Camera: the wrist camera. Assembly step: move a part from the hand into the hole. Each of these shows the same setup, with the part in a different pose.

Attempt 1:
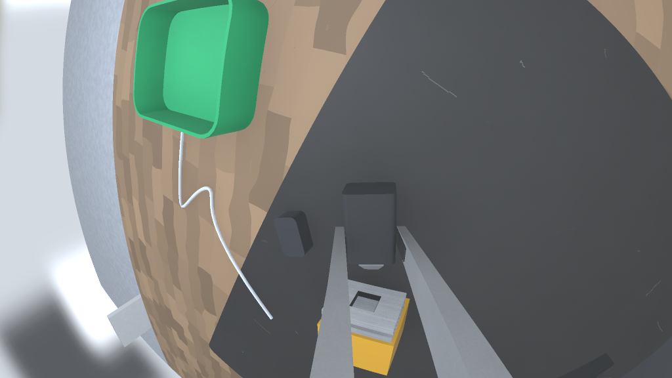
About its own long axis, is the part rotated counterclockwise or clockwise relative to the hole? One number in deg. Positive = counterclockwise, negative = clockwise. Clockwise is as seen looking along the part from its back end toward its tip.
14
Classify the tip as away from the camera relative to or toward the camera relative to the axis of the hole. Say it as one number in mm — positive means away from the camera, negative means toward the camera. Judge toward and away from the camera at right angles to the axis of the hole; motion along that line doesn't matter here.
6.7
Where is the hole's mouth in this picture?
[365, 301]

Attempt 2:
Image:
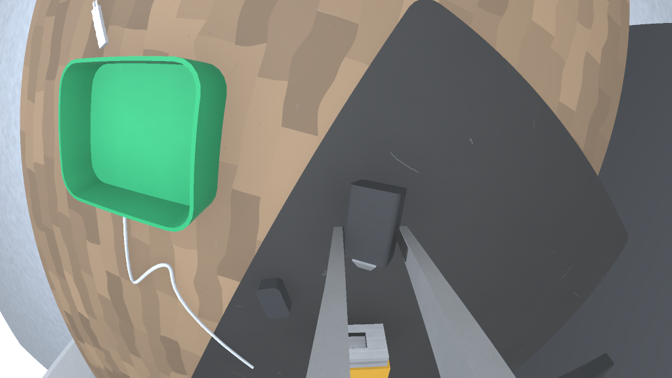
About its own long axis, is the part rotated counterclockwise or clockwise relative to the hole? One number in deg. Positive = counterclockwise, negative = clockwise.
-25
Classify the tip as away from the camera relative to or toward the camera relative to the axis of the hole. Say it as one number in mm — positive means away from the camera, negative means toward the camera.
-2.0
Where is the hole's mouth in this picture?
[355, 340]

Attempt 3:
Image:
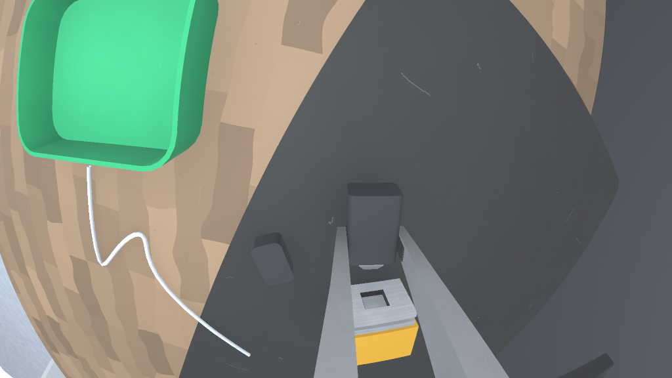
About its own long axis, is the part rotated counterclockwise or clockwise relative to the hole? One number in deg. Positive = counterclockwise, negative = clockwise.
-8
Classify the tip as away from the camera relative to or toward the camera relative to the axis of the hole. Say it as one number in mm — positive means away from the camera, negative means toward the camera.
3.8
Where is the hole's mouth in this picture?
[374, 299]

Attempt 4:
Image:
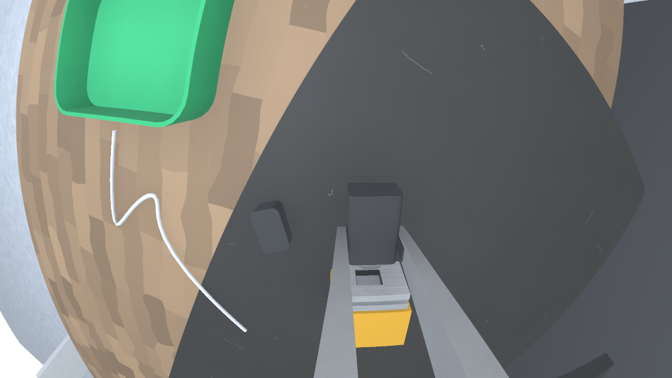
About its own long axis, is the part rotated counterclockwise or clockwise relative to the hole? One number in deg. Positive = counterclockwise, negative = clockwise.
0
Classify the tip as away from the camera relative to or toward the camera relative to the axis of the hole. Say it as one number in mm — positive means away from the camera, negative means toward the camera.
-0.1
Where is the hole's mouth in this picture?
[368, 277]
